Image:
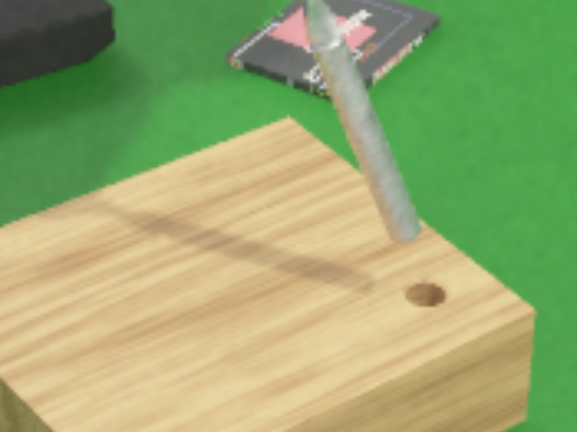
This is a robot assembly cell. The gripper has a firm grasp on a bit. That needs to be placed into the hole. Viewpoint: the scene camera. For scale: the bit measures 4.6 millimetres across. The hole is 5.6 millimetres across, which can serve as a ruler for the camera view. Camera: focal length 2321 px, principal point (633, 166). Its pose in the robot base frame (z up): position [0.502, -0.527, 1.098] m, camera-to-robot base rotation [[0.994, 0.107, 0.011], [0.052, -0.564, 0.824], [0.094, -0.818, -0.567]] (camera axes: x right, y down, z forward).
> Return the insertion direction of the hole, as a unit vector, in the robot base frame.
[0.00, 0.00, -1.00]

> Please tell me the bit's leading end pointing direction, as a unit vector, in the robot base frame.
[0.36, 0.01, -0.93]

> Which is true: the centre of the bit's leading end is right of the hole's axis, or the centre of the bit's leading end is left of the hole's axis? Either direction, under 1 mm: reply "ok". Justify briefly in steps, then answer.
Leading end at (406, 235), hole at (426, 292)
Gap along the axis ≈ 11.2 mm
Pushed straight in, it lands at (403, 300)
Its miss has a component of 21.9 px left
Scale that way ≈ 7.34 px/mm
Offset = 21.9 / 7.34 = 3.0 mm
So: Left

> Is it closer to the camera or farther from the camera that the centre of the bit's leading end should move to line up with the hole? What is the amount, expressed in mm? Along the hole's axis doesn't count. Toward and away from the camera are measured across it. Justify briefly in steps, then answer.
Leading end at (406, 235), hole at (426, 292)
Gap along the axis ≈ 11.2 mm
Pushed straight in, it lands at (403, 300)
Its miss has a component of 9.6 px closer to the camera
Scale that way ≈ 4.52 px/mm
Offset = 9.6 / 4.52 = 2.1 mm
So: Farther, 2.1 mm

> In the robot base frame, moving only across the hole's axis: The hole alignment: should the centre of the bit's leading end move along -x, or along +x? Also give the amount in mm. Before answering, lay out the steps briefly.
Move right ≈ 3.0 mm, along [1.00, 0.10, 0.00]
Move farther from the camera ≈ 2.1 mm, along [-0.10, 1.00, 0.00]
x: 3.0 × 1.0 + 2.1 × -0.1 = 2.8 mm
So: +x, 2.8 mm

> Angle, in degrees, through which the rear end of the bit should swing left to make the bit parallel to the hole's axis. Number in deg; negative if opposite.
-21

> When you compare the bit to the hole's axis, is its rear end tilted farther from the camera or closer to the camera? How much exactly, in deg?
Farther, 1°

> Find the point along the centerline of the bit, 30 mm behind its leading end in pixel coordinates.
(330, 50)

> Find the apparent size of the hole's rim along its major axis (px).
41 px

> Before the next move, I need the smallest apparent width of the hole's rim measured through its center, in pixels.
25 px

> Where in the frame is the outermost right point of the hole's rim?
(446, 293)

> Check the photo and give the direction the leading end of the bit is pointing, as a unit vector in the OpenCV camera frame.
[0.27, 0.80, 0.54]

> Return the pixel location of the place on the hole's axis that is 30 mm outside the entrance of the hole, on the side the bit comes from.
(436, 110)

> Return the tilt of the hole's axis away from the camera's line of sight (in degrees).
52°

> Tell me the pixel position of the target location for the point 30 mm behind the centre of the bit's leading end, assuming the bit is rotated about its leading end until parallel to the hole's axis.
(416, 44)

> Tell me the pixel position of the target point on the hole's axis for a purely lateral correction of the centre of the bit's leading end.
(429, 226)
